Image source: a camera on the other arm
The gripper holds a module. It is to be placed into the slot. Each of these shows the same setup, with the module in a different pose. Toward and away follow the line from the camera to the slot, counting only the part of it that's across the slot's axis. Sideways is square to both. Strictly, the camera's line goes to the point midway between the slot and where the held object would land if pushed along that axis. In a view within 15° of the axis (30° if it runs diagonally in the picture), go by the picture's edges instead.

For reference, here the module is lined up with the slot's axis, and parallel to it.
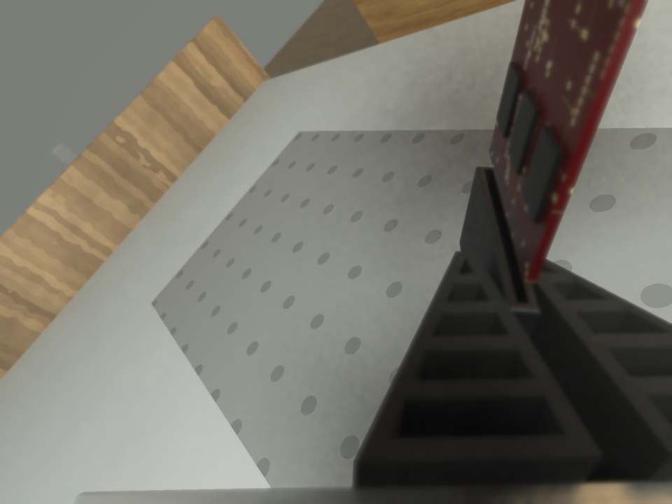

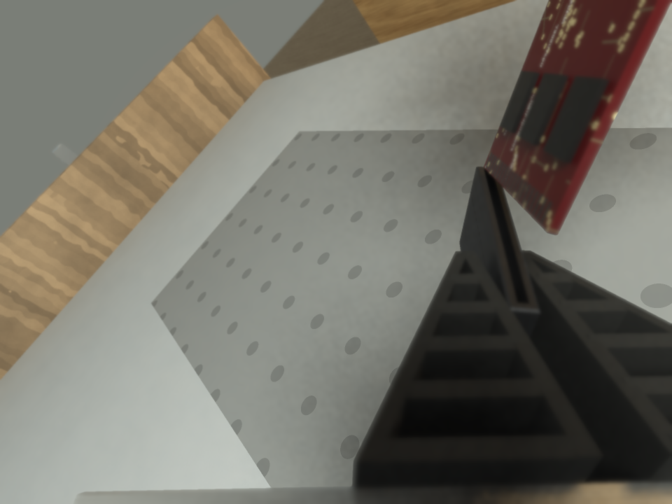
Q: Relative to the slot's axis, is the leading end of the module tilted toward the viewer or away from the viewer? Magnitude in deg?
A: Toward, 20°
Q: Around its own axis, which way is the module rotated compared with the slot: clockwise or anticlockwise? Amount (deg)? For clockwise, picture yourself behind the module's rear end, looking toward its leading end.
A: 0°
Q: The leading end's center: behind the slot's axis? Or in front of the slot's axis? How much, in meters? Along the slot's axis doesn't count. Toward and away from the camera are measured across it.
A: 0.0000 m
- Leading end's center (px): (511, 193)
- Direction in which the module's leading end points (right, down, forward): [-0.24, 0.88, 0.40]

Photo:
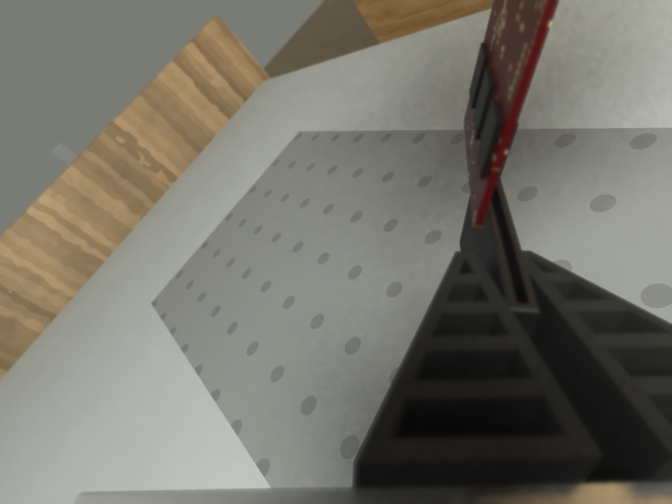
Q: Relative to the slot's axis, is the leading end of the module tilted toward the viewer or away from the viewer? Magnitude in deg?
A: Away, 3°
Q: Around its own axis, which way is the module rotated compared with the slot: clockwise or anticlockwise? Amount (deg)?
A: Clockwise, 2°
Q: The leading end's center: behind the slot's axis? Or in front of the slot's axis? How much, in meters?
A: Behind, 0.0174 m
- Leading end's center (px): (470, 167)
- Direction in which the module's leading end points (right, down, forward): [-0.03, 0.71, 0.70]

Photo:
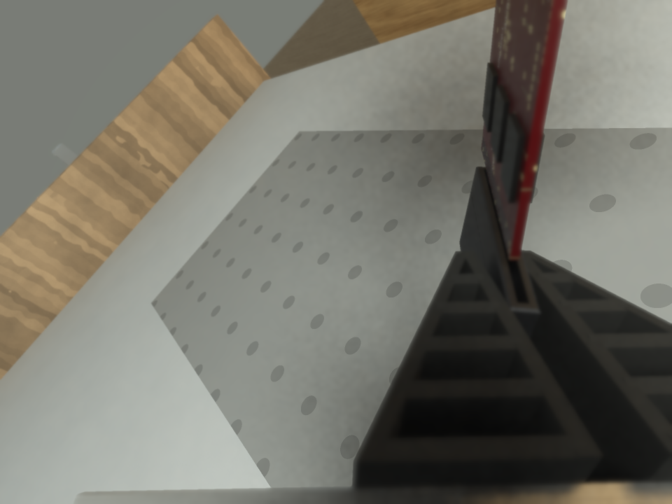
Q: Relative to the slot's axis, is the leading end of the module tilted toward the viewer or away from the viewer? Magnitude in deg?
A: 0°
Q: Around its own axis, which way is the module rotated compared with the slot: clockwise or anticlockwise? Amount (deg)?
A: Clockwise, 1°
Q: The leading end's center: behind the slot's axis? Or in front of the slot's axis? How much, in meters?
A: Behind, 0.0060 m
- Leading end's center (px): (496, 195)
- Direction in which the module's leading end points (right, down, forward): [0.10, 0.79, 0.61]
